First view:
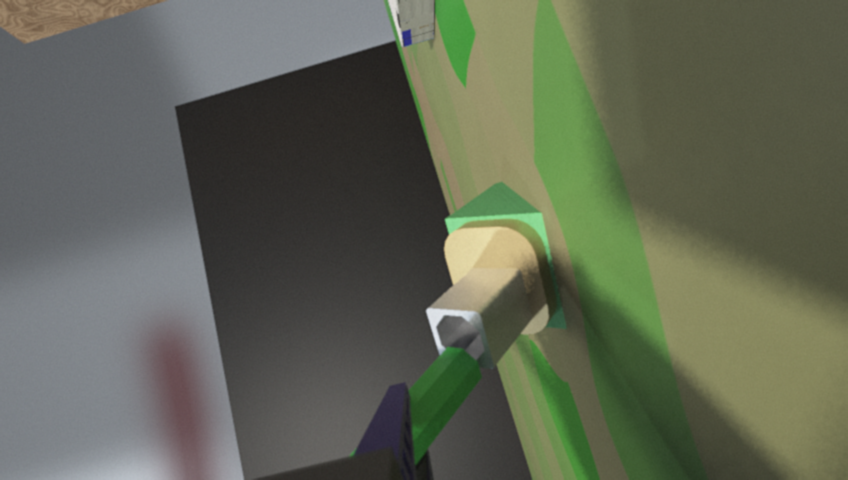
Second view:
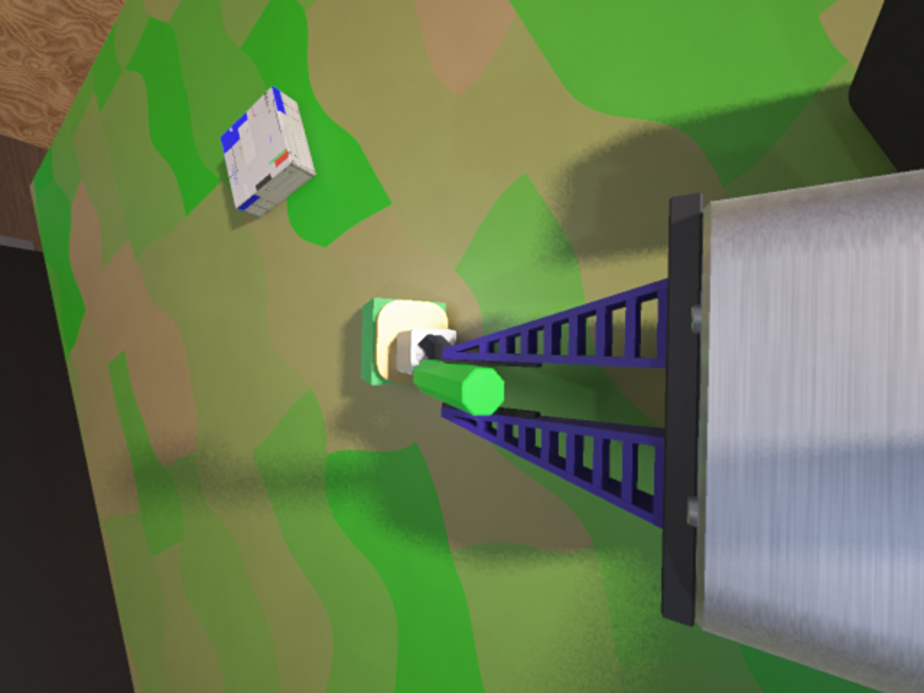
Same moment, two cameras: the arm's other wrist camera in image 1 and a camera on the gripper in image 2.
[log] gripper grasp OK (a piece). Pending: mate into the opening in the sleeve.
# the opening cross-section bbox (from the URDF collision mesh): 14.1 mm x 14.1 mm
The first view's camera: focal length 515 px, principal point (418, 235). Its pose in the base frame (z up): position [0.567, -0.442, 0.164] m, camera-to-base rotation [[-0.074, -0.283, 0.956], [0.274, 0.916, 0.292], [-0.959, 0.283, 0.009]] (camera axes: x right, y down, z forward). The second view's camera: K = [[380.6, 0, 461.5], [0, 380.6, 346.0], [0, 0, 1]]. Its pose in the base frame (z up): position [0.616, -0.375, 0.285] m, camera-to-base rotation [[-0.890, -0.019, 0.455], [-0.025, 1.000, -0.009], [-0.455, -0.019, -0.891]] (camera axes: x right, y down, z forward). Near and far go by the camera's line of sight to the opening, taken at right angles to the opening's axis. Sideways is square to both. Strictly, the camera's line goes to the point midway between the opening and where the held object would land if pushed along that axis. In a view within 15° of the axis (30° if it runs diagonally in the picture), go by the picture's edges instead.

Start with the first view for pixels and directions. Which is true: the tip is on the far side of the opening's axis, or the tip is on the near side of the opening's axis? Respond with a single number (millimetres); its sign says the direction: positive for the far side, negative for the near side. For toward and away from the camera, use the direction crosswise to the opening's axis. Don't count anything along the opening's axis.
7.2
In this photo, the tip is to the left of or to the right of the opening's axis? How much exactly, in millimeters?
5.3 mm right
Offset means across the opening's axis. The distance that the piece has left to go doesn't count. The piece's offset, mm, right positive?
5.3 mm
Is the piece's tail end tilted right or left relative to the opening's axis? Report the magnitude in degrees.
1° right
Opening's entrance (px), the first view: (459, 338)
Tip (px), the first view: (461, 365)
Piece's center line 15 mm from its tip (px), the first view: (432, 400)
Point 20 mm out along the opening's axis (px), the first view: (417, 383)
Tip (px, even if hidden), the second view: (429, 375)
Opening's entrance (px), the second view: (434, 352)
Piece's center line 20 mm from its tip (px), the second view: (448, 381)
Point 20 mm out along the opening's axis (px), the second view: (453, 353)
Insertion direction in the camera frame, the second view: [-0.38, 0.00, 0.92]
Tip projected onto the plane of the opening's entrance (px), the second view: (429, 375)
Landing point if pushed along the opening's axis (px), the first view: (462, 365)
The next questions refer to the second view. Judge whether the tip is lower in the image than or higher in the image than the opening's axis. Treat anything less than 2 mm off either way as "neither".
Lower
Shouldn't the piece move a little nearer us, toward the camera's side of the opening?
No
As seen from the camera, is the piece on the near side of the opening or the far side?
near
